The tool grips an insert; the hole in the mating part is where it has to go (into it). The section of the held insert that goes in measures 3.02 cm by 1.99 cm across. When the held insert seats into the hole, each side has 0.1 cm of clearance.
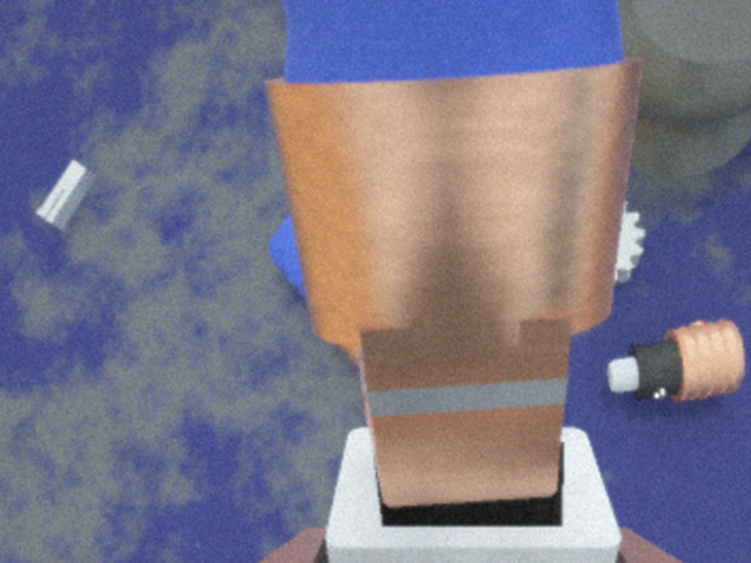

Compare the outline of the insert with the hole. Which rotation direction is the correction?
Clockwise
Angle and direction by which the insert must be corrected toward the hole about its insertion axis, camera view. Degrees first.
3° clockwise
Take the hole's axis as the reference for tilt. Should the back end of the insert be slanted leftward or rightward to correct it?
It should be slanted rightward.
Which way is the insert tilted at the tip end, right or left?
Right
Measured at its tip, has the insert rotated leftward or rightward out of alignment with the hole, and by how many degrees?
Rightward, 3°
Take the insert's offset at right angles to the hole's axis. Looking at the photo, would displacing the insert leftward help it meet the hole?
No
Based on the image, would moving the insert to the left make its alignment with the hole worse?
Yes
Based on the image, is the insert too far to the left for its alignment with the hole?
Yes
